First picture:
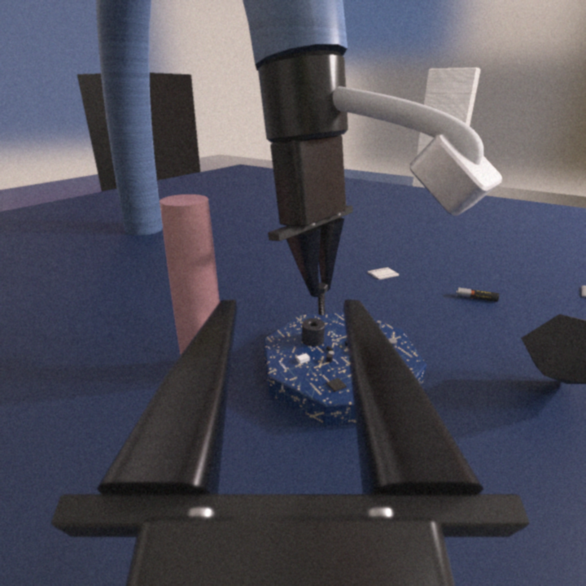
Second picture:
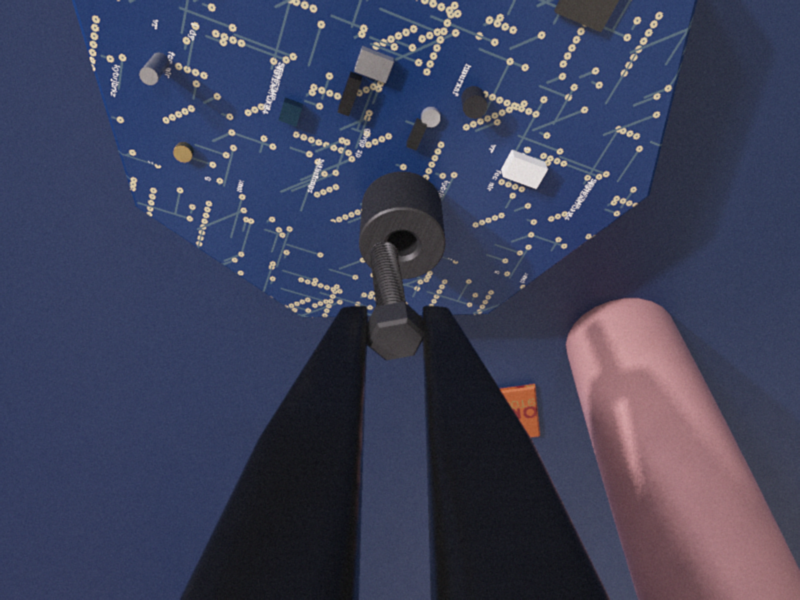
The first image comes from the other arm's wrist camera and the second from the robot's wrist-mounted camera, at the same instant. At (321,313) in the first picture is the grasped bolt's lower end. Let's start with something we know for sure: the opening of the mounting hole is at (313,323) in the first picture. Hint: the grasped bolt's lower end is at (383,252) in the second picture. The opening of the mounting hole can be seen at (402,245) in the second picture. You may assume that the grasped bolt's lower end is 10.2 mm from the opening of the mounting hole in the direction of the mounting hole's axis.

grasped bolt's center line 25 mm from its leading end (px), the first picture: (321,288)
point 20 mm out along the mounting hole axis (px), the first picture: (314,303)
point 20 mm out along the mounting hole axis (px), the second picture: (403,300)
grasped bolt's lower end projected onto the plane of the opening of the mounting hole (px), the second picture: (384,226)
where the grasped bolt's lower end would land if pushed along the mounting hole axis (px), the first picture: (321,323)
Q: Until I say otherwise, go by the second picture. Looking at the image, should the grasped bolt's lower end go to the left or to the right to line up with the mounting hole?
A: right
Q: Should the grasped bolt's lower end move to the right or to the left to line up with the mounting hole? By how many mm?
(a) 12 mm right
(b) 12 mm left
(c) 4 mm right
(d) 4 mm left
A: c
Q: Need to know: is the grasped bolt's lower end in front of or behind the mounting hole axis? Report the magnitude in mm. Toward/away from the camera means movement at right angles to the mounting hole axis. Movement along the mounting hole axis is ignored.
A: in front, 5 mm
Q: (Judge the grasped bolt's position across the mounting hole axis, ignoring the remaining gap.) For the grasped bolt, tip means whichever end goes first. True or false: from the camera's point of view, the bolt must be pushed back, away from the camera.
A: True
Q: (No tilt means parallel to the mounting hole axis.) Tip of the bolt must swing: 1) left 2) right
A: 2
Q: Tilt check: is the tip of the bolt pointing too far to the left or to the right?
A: left
